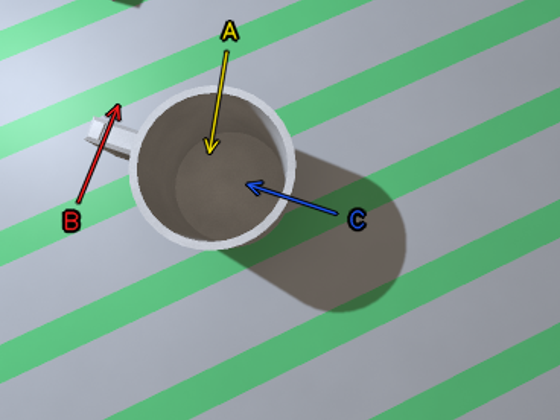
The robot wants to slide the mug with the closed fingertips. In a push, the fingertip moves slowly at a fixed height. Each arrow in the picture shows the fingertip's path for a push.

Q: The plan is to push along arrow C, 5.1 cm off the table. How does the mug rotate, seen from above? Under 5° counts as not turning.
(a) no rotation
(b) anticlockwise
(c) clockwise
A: a
